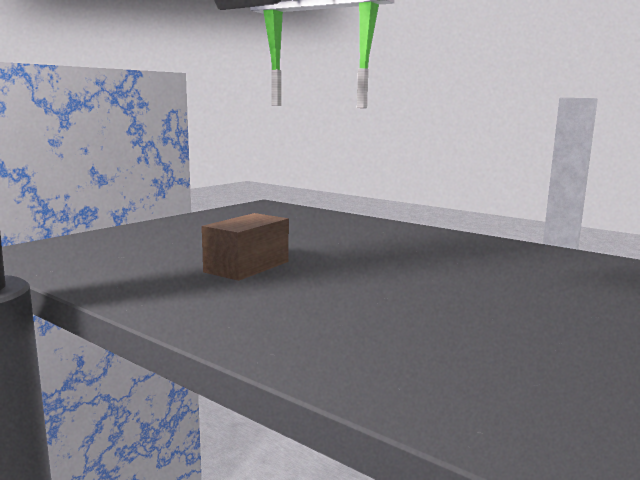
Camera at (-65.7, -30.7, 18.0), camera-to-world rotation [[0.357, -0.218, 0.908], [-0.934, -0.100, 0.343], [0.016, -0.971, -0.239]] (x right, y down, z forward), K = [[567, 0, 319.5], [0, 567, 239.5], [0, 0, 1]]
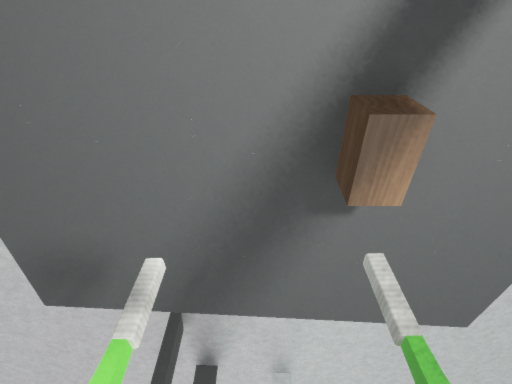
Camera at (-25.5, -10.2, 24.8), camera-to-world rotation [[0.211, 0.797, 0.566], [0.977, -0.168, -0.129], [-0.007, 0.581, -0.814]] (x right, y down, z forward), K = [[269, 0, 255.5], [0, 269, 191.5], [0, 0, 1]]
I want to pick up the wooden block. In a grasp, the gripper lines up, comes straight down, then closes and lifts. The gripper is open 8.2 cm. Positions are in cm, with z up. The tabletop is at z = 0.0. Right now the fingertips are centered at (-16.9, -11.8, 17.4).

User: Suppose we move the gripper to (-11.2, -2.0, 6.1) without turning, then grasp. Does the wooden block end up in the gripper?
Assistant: No

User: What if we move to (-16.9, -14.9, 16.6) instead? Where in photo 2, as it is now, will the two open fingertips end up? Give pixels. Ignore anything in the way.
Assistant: (106, 257) and (286, 253)

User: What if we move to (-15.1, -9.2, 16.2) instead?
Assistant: (237, 260) and (411, 256)

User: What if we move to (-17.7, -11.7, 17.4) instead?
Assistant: (160, 249) and (367, 245)

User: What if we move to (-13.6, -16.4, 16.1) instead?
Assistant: (118, 293) and (267, 291)
